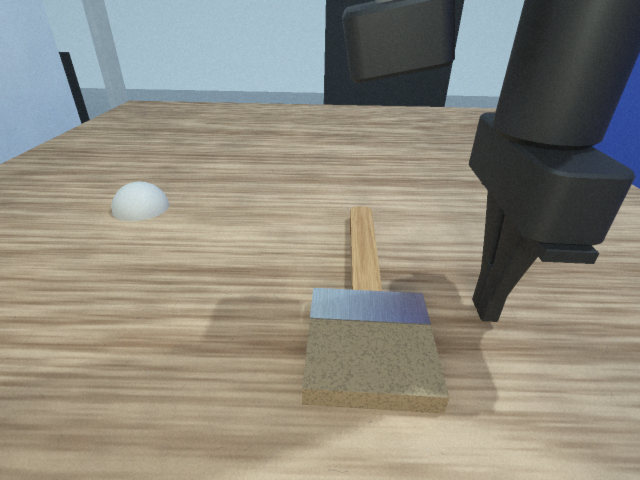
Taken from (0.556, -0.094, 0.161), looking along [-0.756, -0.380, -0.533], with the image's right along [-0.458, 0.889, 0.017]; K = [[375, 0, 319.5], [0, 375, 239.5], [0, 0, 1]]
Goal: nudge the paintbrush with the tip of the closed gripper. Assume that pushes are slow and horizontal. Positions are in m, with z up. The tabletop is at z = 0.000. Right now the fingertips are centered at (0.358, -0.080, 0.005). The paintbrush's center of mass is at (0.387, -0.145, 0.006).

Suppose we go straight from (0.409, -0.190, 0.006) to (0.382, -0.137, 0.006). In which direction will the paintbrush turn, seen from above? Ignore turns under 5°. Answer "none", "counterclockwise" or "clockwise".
none
